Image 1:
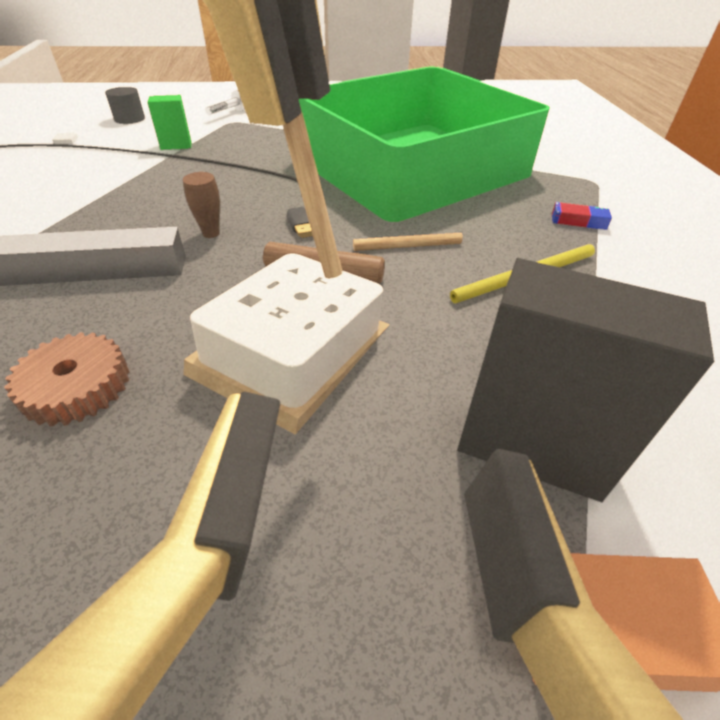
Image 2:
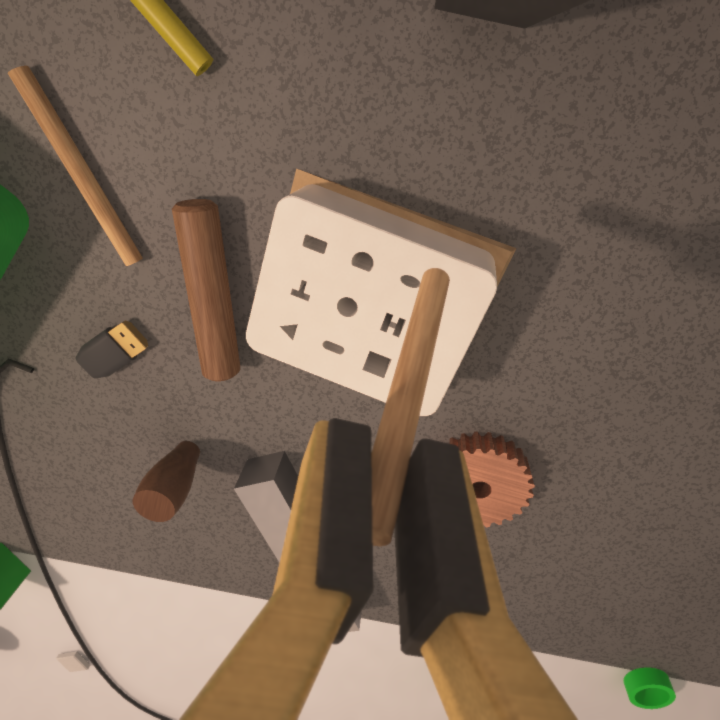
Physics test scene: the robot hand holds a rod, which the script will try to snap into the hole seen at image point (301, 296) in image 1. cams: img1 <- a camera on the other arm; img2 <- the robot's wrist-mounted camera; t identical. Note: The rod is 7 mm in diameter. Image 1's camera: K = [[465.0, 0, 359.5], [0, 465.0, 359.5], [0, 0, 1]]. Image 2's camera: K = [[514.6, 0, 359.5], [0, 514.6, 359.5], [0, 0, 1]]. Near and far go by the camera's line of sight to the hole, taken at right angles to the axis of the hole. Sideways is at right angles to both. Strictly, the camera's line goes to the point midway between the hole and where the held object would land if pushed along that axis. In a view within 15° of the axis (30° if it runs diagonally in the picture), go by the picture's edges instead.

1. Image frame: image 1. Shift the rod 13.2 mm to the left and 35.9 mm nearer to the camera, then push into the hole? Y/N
No. That move goes the wrong way. Tilt the rod's tail end 16° to the right and 9° nearer to the camera, pivoting on its tip. Move the rod 13.2 mm to the left and 35.9 mm further from the camera. Then push it straight in.
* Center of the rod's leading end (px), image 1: (333, 274)
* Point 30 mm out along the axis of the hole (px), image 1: (300, 236)
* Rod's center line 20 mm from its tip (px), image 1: (319, 221)
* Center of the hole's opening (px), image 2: (347, 307)
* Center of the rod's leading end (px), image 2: (435, 279)
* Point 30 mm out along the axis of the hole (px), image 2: (324, 345)
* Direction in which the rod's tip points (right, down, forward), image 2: [0.25, -0.69, 0.68]
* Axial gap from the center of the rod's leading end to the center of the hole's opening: 33.0 mm
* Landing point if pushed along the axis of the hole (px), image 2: (443, 245)
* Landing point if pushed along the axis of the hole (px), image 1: (331, 344)
